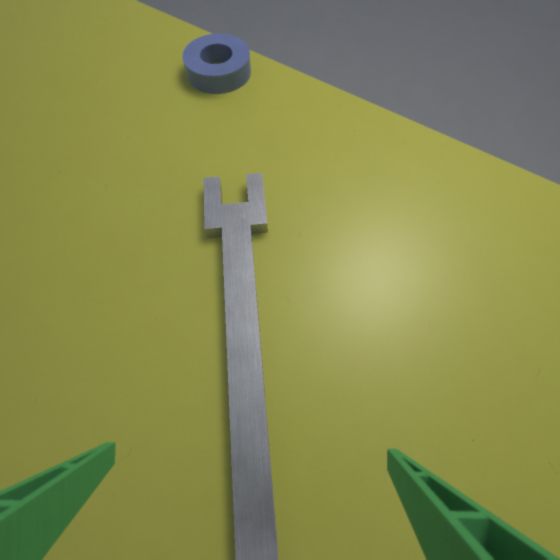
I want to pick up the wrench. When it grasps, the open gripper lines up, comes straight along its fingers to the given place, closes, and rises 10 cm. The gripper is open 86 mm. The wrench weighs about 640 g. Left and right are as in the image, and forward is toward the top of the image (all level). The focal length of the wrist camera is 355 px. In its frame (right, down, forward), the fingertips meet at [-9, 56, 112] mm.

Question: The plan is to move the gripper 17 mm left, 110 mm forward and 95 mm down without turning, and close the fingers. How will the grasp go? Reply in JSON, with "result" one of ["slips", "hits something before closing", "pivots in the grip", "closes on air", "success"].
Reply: {"result": "closes on air"}

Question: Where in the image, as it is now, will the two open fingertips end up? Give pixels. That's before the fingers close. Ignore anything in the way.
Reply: [180, 274] and [305, 276]
